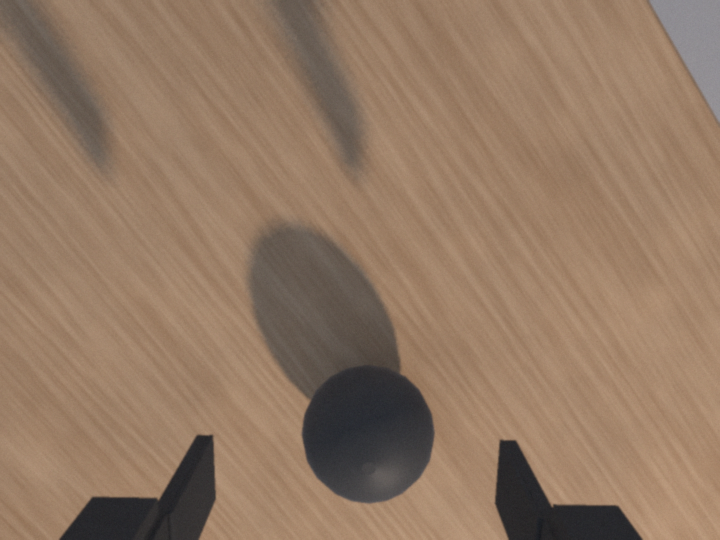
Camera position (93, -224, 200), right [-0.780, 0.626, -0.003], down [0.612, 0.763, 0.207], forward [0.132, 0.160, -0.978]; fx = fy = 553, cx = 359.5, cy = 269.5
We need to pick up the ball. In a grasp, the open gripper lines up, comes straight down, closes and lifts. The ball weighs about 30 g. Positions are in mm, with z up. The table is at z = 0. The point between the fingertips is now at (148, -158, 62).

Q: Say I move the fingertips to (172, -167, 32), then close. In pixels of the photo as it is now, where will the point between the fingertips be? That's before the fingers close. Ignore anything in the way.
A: (284, 440)

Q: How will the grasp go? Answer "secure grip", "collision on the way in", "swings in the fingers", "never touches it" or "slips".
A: collision on the way in

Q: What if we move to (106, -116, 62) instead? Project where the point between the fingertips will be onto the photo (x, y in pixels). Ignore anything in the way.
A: (566, 492)

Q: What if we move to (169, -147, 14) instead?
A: (329, 450)
